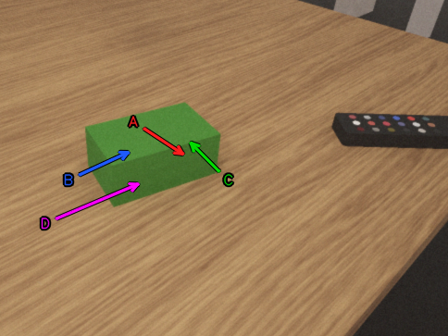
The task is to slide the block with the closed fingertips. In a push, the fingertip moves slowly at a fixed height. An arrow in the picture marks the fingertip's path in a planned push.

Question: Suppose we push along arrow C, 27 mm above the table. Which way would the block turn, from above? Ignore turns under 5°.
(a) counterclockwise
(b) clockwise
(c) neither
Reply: a
